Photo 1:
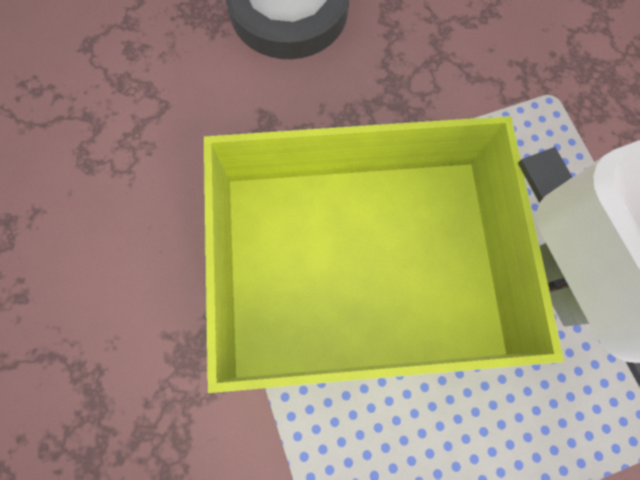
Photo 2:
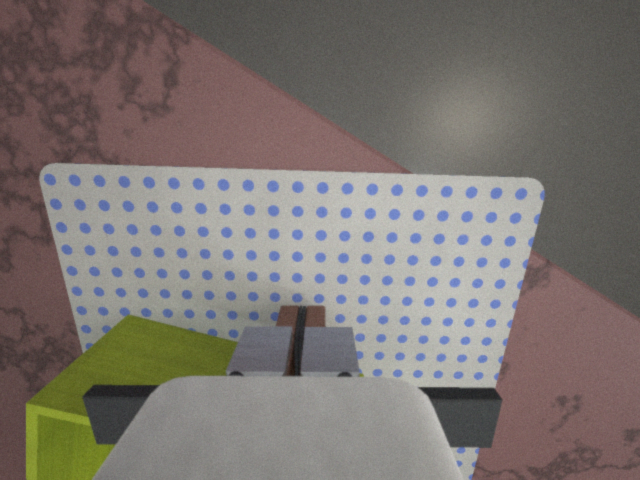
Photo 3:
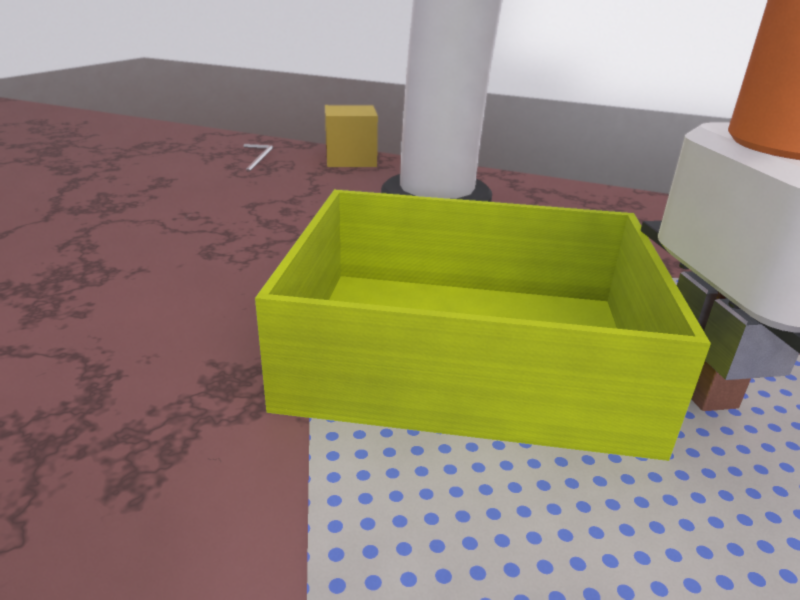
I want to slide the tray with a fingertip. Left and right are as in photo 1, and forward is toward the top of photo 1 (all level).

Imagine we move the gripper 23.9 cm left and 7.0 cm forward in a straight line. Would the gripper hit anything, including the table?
Yes.
